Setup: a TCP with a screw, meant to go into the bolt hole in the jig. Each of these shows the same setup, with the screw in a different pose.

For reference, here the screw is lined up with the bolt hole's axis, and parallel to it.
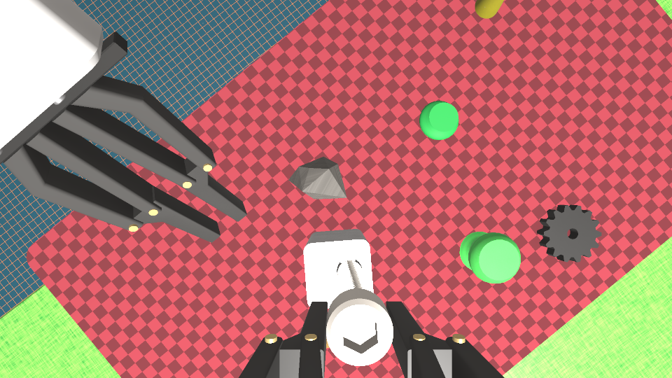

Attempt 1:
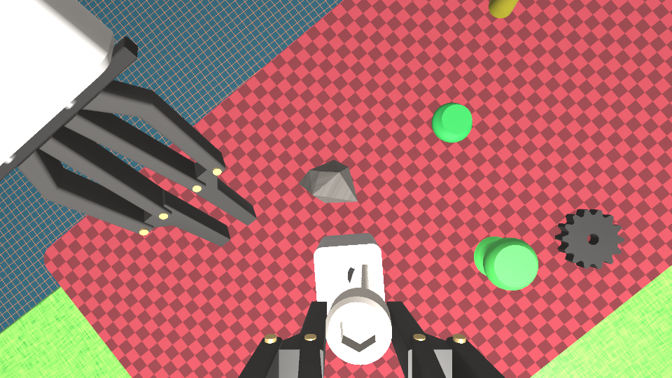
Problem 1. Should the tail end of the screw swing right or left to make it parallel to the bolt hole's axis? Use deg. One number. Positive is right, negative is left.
+5
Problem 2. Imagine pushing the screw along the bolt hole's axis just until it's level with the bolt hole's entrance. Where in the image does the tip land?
(365, 275)
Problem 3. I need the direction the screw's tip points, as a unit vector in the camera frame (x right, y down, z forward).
[0.12, 0.03, 0.99]
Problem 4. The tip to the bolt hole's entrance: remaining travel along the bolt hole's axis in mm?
Unclear from nearly end-on: roughly 0 to 22 mm. A side view would settle it.
